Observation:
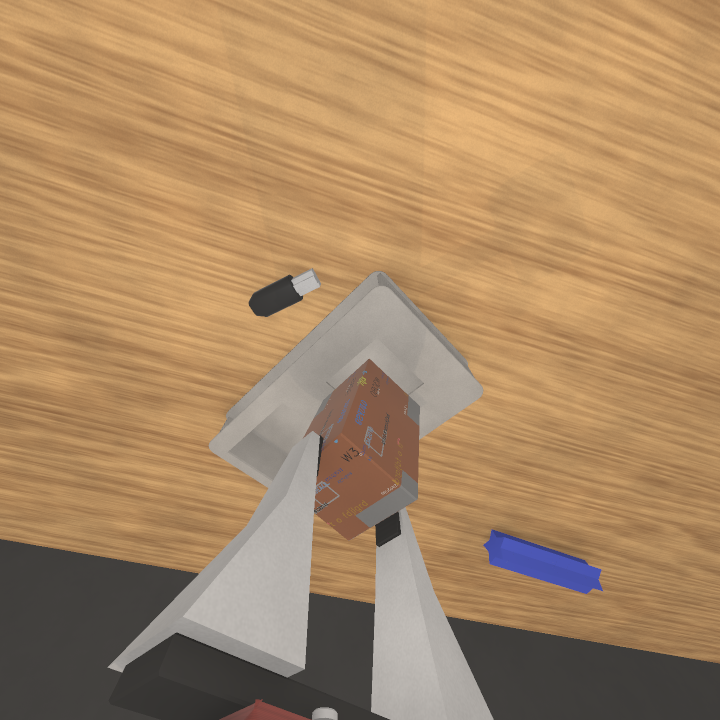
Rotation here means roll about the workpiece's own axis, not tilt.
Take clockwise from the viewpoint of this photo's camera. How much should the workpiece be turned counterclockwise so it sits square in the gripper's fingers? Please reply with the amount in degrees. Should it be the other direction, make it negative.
-4
